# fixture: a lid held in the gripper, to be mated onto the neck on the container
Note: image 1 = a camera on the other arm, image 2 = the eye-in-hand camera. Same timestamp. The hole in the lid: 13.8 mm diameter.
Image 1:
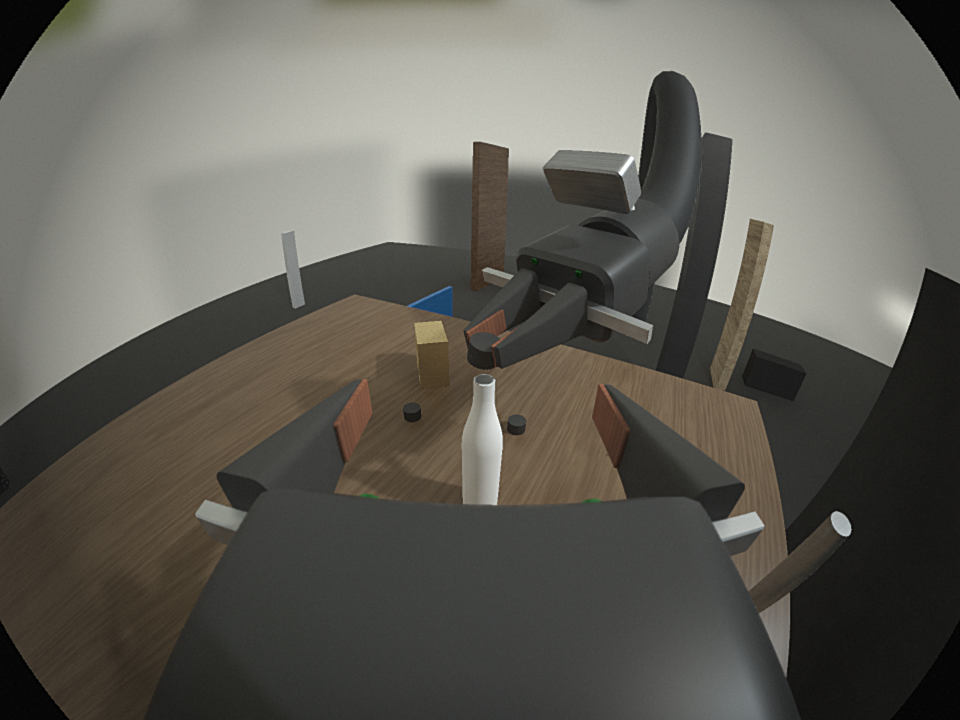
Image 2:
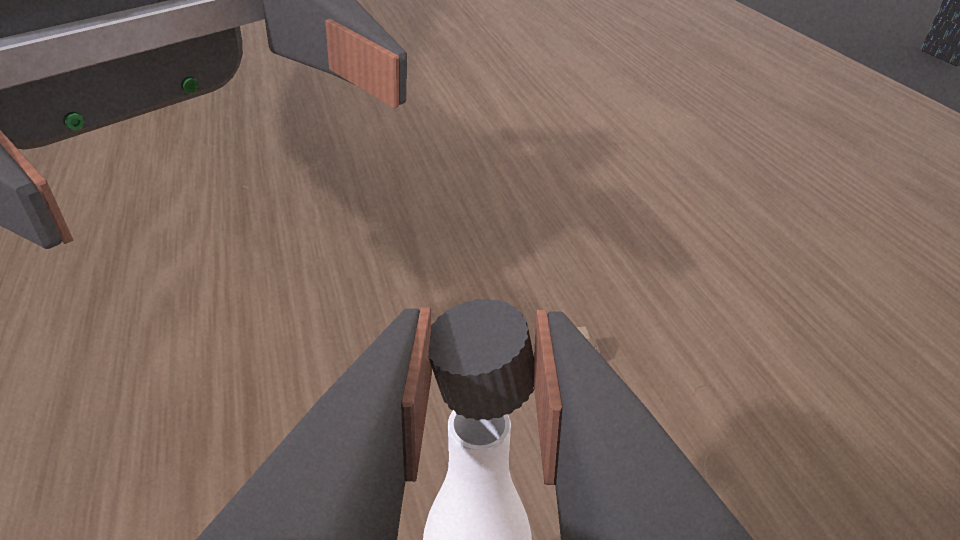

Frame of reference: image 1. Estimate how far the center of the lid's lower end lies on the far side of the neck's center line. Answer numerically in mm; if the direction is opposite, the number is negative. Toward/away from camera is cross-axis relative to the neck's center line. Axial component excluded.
0.9
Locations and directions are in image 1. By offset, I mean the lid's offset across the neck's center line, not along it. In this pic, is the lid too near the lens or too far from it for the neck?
Too far
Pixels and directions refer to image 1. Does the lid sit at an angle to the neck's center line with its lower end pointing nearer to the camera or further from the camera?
further
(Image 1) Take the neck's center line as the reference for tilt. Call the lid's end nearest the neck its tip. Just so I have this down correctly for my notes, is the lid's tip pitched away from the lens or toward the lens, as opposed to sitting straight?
Away
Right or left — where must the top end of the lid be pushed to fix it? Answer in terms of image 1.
It must be pushed to the left.
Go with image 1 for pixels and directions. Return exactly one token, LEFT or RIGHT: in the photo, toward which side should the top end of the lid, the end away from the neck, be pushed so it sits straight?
LEFT
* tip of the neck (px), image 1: [484, 379]
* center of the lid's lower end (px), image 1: [482, 359]
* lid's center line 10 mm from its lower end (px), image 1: [485, 344]
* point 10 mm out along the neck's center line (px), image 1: [484, 364]
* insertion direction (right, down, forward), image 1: [-0.02, 0.87, 0.50]
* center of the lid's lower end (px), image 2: [488, 379]
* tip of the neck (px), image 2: [479, 423]
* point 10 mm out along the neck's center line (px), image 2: [479, 390]
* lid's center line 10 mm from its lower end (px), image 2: [478, 343]
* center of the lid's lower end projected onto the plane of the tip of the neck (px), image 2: [487, 422]
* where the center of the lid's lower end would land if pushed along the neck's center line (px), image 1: [482, 378]
